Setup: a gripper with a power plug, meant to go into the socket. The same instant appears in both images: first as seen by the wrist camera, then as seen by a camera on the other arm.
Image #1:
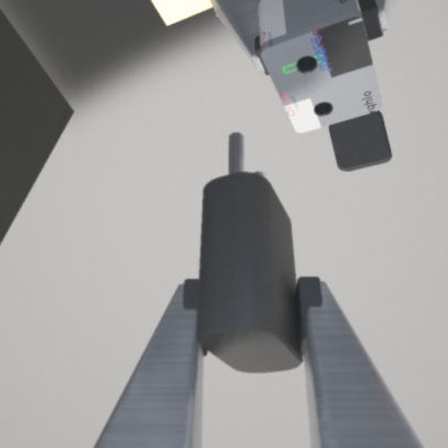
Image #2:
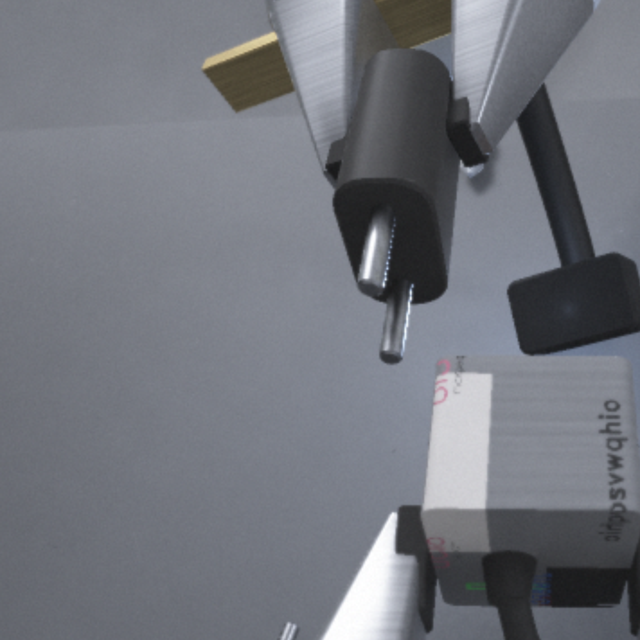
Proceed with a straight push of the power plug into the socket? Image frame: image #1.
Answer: Not yet. Move the power plug 22.2 mm to the right and 8.3 mm nearer to the camera. Then slide it straight in.

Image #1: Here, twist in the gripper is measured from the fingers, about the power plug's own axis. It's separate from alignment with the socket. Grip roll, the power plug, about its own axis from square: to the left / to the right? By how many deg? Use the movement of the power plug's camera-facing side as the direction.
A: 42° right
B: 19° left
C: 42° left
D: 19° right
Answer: B
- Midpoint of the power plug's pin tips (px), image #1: [247, 156]
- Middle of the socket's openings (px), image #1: [315, 88]
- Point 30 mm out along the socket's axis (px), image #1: [327, 163]
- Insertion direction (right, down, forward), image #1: [0.00, -0.81, 0.59]
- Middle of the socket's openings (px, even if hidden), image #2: [513, 419]
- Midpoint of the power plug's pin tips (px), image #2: [380, 326]
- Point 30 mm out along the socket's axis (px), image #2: [517, 283]
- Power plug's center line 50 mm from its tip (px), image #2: [410, 144]
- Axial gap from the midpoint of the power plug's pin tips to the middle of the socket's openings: 17.4 mm
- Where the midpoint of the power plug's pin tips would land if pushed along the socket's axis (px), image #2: [367, 410]
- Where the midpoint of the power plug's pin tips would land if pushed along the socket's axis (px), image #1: [246, 115]
